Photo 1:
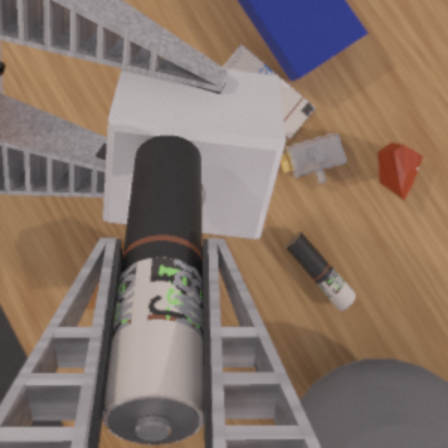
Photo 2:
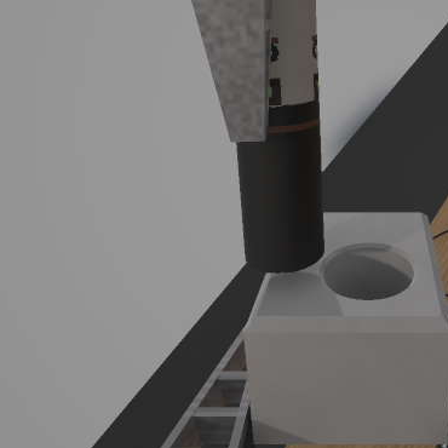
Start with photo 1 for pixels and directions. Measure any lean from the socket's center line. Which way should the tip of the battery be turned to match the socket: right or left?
Right

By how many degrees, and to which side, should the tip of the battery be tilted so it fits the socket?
3° to the right

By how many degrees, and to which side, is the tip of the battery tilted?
3° to the left

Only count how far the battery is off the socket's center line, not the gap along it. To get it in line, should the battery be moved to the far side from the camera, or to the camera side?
To the far side from the camera, 15.2 mm.

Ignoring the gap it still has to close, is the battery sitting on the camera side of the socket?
Yes
